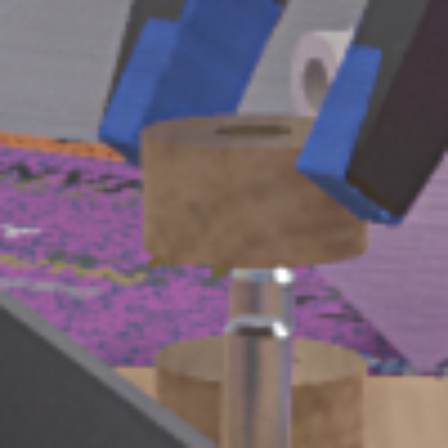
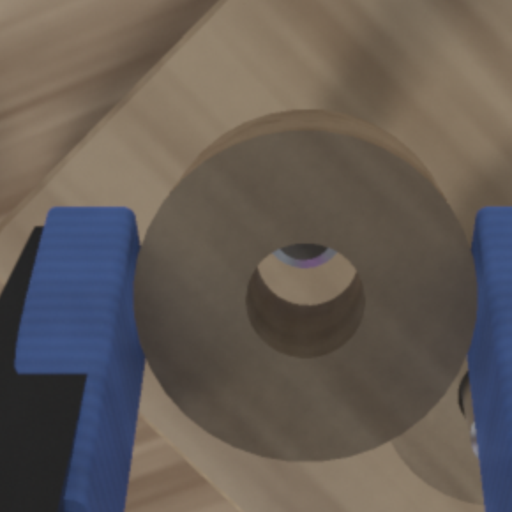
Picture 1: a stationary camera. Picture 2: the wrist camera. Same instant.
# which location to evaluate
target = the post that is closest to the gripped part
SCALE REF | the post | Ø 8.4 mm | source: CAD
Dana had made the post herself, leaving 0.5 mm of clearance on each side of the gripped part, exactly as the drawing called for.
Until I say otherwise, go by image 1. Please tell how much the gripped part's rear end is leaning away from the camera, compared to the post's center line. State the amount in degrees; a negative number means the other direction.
2
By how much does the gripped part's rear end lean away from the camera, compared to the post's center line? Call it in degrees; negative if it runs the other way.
2
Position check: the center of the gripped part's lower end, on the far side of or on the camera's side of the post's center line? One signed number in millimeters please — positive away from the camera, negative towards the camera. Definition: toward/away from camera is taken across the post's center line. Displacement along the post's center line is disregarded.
1.0
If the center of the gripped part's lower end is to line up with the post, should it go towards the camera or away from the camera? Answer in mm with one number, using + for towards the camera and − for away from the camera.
1.0
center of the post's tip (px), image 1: (258, 320)
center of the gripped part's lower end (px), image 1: (256, 249)
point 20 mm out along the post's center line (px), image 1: (262, 156)
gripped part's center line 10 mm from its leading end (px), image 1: (255, 166)
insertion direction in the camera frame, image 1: [-0.06, 0.95, 0.30]
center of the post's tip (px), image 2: (303, 230)
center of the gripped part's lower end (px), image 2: (307, 255)
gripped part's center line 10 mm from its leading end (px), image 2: (306, 286)
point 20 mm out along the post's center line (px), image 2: (286, 286)
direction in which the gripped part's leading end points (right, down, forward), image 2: [0.00, -0.19, 0.98]
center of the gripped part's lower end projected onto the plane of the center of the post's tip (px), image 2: (313, 234)
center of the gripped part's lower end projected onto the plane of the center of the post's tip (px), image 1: (255, 318)
